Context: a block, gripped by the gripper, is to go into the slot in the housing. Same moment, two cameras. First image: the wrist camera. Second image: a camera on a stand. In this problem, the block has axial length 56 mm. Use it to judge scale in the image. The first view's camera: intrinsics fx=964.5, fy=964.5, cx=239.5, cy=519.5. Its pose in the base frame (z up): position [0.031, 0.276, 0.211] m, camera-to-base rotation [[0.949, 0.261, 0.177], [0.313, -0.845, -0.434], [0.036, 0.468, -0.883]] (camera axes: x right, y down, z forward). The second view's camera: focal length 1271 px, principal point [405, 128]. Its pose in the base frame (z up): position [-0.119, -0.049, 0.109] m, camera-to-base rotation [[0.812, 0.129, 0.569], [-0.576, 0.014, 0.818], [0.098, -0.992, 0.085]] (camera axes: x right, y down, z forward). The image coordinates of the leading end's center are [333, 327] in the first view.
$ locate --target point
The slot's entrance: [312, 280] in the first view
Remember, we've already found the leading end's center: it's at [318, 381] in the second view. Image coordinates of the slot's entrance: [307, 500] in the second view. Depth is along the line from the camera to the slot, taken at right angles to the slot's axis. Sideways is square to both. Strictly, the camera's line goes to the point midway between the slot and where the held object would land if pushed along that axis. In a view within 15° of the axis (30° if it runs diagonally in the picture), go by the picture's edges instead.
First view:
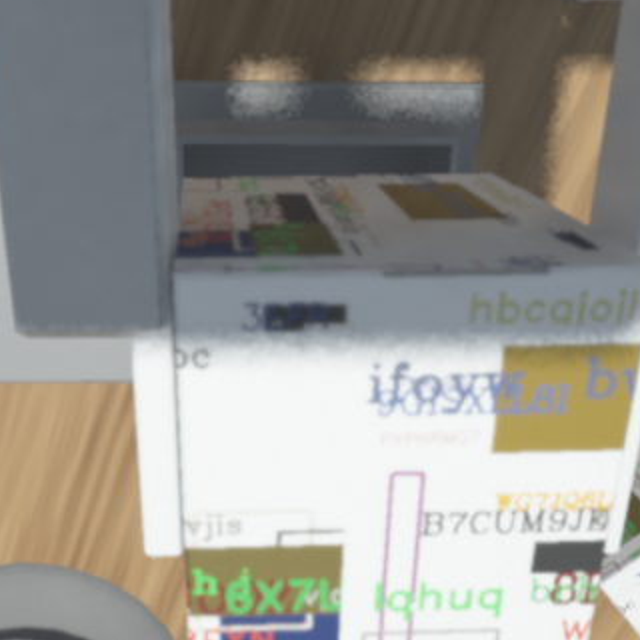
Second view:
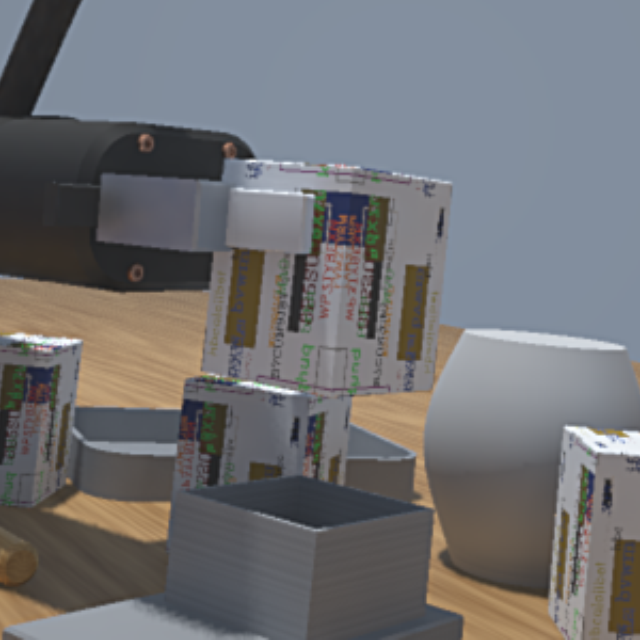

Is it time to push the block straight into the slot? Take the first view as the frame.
Yes. It's lined up and straight, so slide it straight in.
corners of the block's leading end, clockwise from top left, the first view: [183, 177], [493, 172], [463, 456], [193, 462]
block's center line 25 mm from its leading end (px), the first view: [357, 384]
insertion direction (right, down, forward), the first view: [-0.04, -0.47, 0.88]
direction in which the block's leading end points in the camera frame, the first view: [-0.04, -0.47, 0.88]
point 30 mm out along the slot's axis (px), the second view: [319, 384]
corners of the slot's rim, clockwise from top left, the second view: [183, 491], [300, 475], [428, 508], [316, 529]
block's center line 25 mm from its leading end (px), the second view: [328, 287]
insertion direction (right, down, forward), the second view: [-0.10, 0.99, -0.09]
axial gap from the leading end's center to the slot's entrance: 30.7 mm
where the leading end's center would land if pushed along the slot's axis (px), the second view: [306, 499]
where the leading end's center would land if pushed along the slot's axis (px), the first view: [312, 277]
